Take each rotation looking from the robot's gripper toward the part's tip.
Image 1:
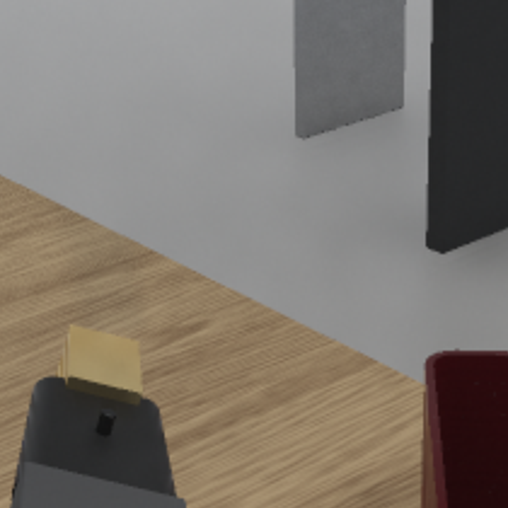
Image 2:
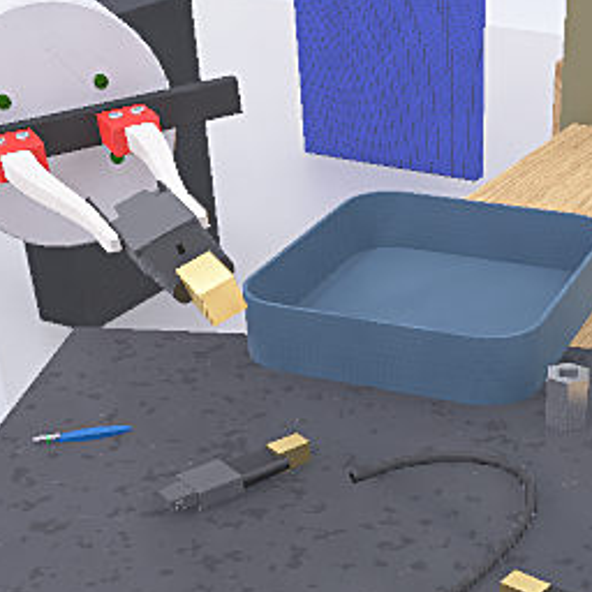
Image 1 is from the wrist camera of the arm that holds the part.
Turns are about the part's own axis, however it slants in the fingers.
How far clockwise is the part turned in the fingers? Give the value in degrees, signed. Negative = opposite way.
15.4

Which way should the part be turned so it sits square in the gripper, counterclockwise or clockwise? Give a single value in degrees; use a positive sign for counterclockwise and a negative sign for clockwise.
15.4
